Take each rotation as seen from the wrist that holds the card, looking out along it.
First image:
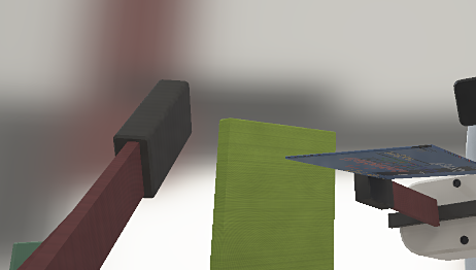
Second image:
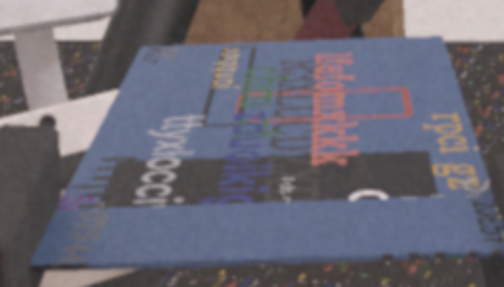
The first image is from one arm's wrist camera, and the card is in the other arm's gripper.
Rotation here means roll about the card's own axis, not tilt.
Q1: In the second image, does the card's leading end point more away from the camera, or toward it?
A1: away
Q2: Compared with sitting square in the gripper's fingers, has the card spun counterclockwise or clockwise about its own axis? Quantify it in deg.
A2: counterclockwise, 6°
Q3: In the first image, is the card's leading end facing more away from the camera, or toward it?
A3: toward
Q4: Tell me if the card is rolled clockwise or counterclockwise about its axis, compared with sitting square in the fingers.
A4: counterclockwise
